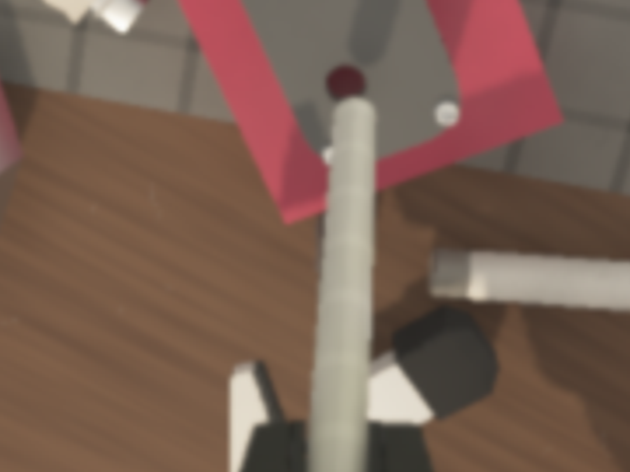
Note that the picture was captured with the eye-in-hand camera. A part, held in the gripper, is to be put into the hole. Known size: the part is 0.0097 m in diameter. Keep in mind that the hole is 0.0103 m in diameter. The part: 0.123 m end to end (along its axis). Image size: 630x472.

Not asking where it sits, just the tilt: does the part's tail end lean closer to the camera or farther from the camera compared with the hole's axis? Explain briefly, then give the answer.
Tip at [354, 114]
50 mm back along its center line: [347, 268]
If it were straight, that would be at [355, 213]
The difference has a component of 59.8 px farther from the camera
At about 4.61 px/mm, that's 59.8 / 4.61 = 13.0 mm
Its tail end leans asin(13.0 / 50) = 15° that way, so its tip points closer to the camera
Answer: farther
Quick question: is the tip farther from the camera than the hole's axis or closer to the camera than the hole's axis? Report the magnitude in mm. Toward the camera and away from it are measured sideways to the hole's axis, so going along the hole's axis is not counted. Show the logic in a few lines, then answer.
Tip at [354, 114], hole at [345, 84]
Gap along the axis ≈ 12.2 mm
Pushed straight in, it lands at [354, 96]
Its miss has a component of 11.8 px farther from the camera
Scale that way ≈ 3.8 px/mm
Offset = 11.8 / 3.8 = 3.1 mm
Answer: 3.1 mm farther
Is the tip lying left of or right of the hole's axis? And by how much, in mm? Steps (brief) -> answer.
Tip at [354, 114], hole at [345, 84]
Gap along the axis ≈ 12.2 mm
Pushed straight in, it lands at [354, 96]
Its miss has a component of 9.3 px right
Scale that way ≈ 4.06 px/mm
Offset = 9.3 / 4.06 = 2.3 mm
Answer: 2.3 mm right
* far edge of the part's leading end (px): [354, 131]
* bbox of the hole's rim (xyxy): [324, 64, 366, 104]
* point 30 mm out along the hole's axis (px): [344, 132]
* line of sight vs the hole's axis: 20°
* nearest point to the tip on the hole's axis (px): [345, 102]
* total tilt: 15°
